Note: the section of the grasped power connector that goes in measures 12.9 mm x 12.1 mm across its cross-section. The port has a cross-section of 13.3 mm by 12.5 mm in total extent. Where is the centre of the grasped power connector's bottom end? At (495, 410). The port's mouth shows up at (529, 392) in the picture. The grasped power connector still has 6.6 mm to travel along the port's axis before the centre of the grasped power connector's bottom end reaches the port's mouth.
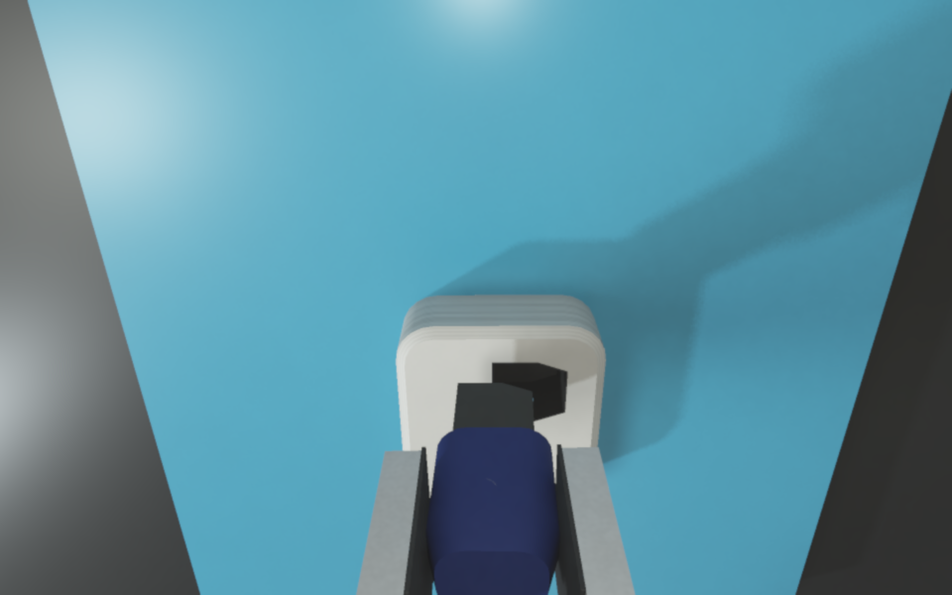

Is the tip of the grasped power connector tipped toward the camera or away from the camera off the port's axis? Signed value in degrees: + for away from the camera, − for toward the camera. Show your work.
If it were straight, the grasped power connector would be seen about 36° from end-on
It's seen about 38° from end-on
Its tail end leans 38 - 36 = 2° away from the camera, so its tip points toward the camera
So: -2
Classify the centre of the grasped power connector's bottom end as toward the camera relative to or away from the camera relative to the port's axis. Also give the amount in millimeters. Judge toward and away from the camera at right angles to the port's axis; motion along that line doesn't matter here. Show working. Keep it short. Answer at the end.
Tip at (495, 410), port at (529, 392)
Gap along the axis ≈ 6.6 mm
Pushed straight in, it lands at (494, 388)
Its miss has a component of 6.1 px toward the camera
Scale that way ≈ 4.45 px/mm
Offset = 6.1 / 4.45 = 1.4 mm
So: Toward, 1.4 mm
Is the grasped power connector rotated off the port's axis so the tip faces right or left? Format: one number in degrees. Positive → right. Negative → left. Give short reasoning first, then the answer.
Tip at (495, 410)
30 mm back along its center line: (492, 547)
If it were straight, that would be at (499, 542)
The difference has a component of 7.8 px left
At about 7.33 px/mm, that's 7.8 / 7.33 = 1.1 mm
Its tail end leans asin(1.1 / 30) = 2° that way, so its tip points right
So: +2
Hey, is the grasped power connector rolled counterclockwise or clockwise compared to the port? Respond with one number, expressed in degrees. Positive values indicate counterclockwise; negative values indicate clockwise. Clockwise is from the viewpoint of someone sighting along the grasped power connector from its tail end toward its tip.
+1
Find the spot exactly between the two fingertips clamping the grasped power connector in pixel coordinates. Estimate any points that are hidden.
(492, 504)
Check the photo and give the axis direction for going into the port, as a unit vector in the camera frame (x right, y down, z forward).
[0.00, -0.45, 0.89]
